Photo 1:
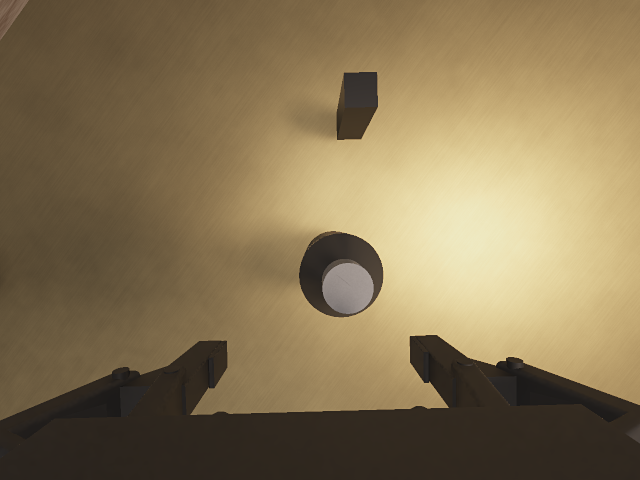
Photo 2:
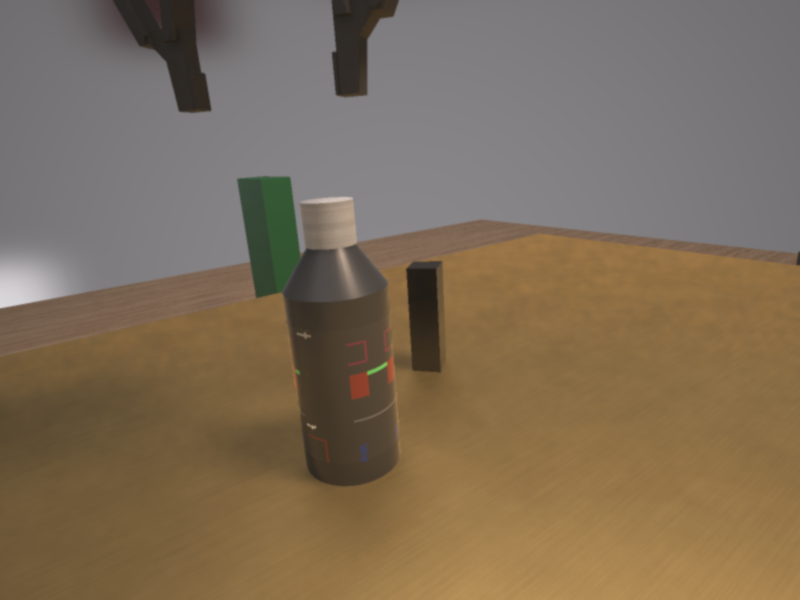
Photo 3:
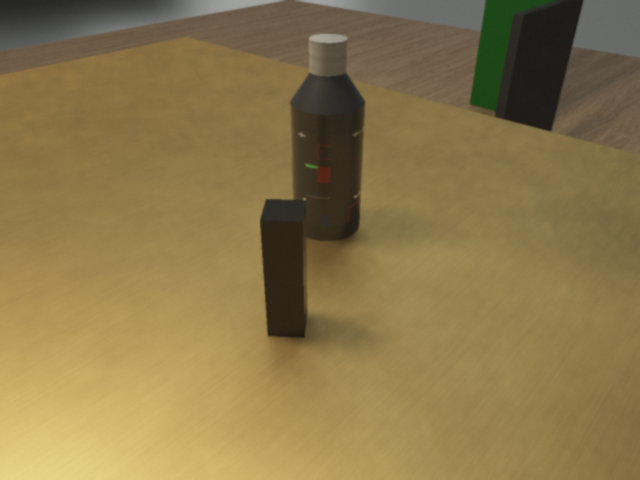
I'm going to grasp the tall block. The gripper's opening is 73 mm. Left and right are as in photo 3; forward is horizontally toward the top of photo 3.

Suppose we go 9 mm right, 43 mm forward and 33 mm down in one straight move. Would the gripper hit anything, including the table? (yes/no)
no
